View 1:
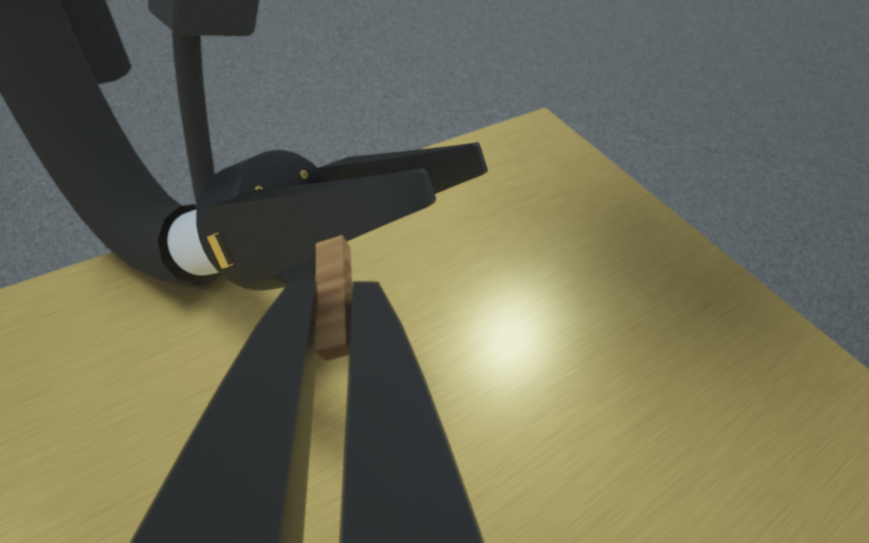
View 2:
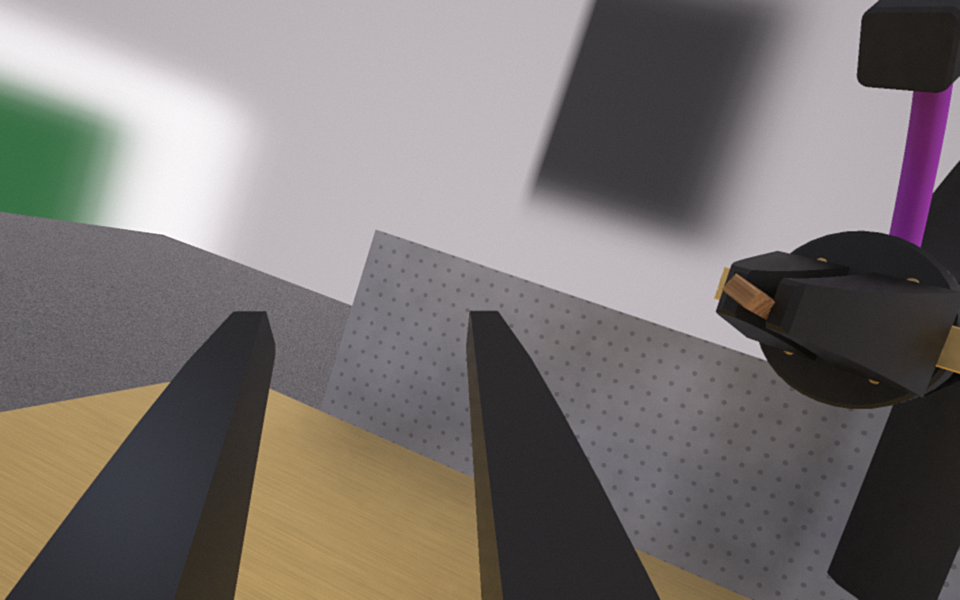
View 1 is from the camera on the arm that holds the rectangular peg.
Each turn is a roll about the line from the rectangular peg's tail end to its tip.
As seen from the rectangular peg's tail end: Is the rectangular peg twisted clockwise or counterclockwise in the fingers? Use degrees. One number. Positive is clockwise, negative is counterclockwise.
-22
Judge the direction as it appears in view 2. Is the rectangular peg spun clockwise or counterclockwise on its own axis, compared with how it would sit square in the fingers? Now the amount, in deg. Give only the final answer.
Clockwise, 22°
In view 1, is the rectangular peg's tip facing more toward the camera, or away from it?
Away
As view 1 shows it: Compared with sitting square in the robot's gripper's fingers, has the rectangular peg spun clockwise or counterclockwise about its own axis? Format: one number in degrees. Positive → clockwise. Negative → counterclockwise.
-22
